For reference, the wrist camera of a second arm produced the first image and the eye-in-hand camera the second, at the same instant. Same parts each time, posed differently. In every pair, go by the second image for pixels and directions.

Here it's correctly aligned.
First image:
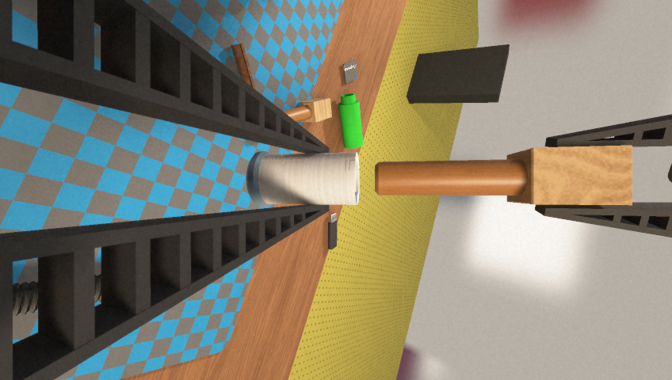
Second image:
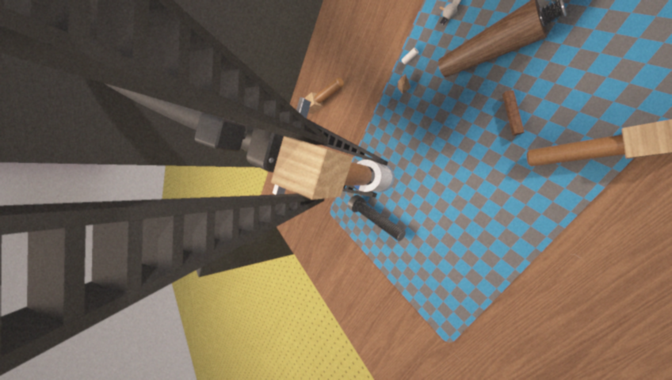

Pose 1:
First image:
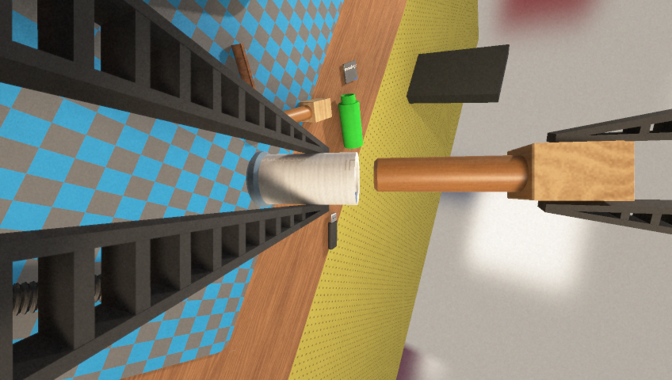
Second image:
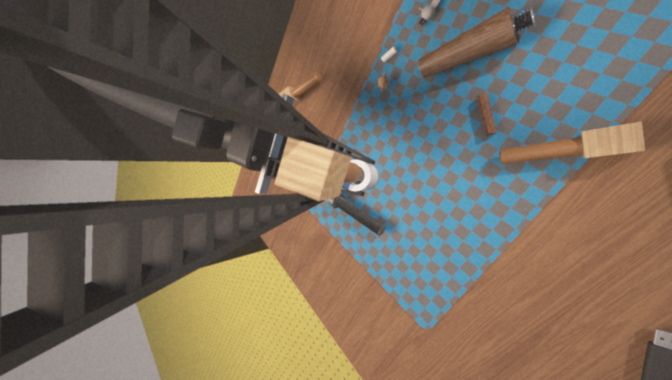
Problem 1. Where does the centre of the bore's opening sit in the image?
(355, 175)
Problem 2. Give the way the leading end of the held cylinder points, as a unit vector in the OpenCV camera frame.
[0.28, -0.04, 0.96]

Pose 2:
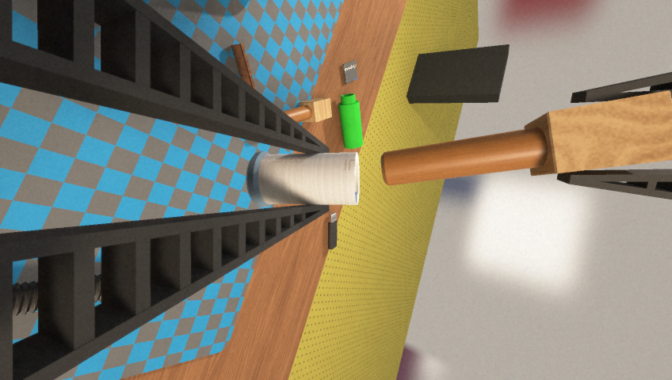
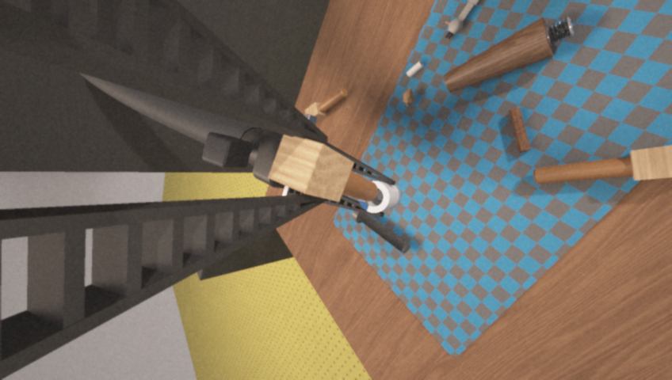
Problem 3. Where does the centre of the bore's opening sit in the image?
(373, 196)
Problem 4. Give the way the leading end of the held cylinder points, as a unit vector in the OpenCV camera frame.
[0.46, 0.14, 0.88]

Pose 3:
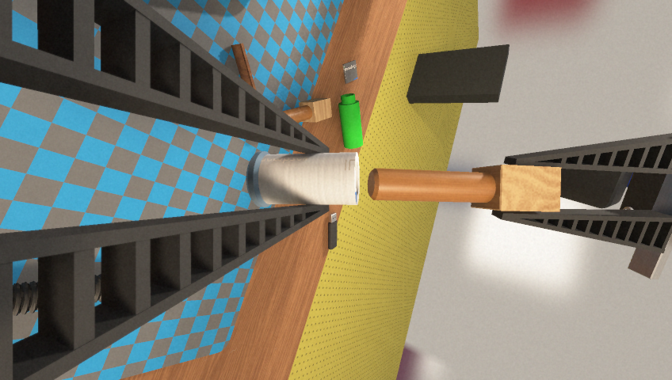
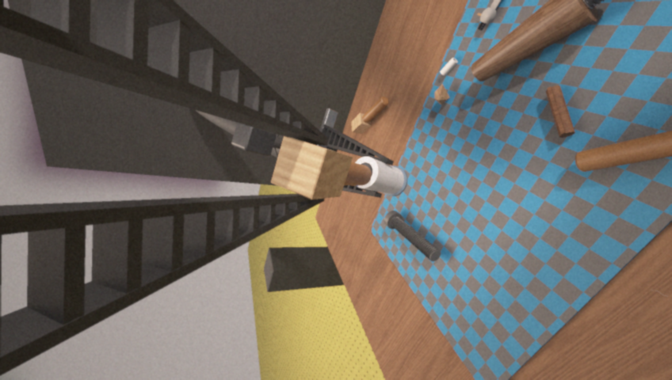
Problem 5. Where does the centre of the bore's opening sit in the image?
(364, 172)
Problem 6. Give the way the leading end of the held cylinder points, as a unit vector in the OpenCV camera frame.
[0.39, -0.01, 0.92]
